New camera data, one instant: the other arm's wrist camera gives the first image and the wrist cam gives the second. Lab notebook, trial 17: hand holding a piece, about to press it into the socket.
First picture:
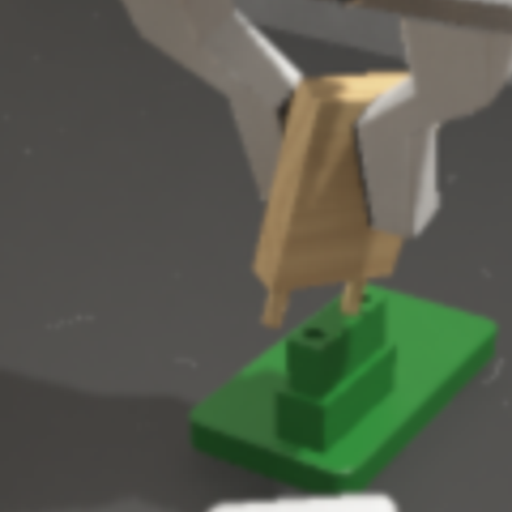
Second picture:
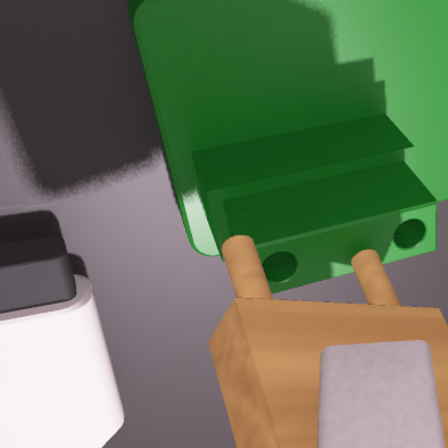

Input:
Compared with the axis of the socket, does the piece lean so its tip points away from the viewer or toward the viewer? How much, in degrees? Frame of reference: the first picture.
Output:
away, 8.6°
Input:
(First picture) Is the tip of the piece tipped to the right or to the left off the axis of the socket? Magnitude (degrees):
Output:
left, 12.5°
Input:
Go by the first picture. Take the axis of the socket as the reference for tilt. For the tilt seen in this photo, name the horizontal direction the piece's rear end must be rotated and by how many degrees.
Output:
Left, 12.5°
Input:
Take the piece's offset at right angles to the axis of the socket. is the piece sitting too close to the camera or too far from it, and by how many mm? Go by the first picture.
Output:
too close to the camera, 4 mm
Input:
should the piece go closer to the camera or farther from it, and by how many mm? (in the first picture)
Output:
farther from the camera, 4 mm
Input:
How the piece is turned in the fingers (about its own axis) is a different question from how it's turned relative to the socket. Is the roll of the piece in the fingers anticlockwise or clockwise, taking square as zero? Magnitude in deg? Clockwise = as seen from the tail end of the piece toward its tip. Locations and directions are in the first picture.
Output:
clockwise, 28.3°
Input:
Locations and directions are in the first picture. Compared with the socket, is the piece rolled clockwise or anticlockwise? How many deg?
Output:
clockwise, 28.2°
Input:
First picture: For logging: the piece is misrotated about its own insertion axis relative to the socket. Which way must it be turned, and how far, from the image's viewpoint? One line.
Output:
counterclockwise 28.2 degrees
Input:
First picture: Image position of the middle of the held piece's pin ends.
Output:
(310, 317)
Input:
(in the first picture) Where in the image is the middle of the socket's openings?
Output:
(338, 315)
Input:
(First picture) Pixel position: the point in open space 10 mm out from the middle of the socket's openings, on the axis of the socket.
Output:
(339, 275)
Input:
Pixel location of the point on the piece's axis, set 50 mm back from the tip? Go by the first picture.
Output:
(365, 121)
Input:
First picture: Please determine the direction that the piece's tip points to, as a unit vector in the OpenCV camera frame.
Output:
[-0.25, 0.74, 0.62]
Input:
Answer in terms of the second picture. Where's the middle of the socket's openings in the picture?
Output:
(347, 250)
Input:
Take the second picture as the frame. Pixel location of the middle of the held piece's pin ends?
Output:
(304, 249)
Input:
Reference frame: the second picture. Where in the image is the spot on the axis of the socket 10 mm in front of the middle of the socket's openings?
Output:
(371, 291)
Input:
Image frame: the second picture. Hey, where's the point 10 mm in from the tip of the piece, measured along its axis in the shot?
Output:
(326, 306)
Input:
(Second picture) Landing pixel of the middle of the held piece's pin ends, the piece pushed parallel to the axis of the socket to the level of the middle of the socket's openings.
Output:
(300, 243)
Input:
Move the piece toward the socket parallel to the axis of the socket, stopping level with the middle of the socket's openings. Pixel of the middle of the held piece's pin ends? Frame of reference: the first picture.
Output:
(310, 323)
